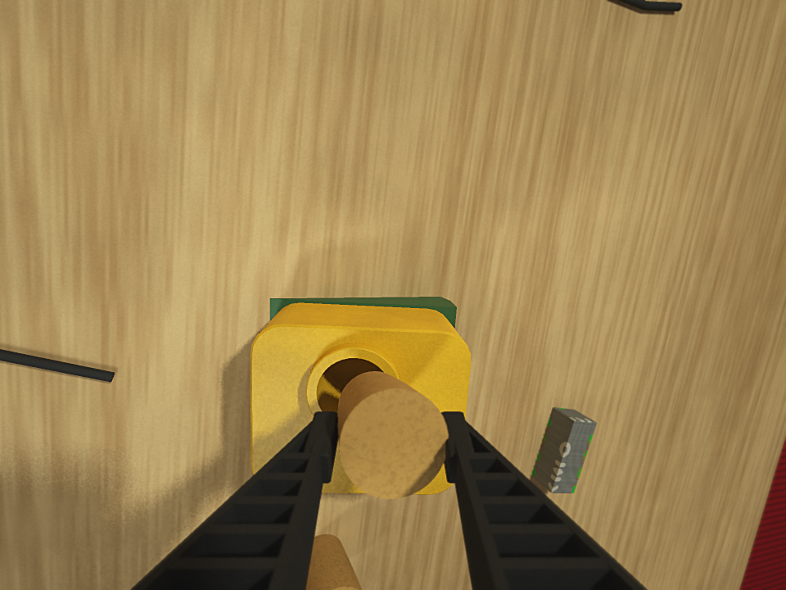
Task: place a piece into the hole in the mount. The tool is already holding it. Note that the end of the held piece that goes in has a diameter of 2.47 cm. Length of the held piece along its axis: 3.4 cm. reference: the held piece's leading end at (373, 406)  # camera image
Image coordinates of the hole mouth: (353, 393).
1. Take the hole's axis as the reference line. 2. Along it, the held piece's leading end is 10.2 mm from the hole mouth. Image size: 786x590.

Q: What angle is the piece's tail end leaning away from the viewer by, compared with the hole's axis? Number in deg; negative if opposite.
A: -11

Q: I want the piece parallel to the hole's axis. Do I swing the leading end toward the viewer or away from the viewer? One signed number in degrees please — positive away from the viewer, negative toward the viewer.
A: -11

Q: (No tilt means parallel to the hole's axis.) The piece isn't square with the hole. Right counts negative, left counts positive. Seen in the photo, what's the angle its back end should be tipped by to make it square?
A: 7°

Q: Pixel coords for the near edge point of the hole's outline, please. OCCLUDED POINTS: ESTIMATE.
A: (354, 358)

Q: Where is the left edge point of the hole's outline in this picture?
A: (316, 393)

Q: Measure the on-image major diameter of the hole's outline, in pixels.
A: 74 px

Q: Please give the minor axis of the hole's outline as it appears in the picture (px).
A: 69 px

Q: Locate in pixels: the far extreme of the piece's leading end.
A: (373, 441)

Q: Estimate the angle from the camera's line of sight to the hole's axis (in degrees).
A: 23°

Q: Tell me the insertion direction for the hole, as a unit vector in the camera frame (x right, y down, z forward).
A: [-0.05, -0.20, 0.98]

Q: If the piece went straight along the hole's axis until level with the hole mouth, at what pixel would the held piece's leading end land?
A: (373, 393)
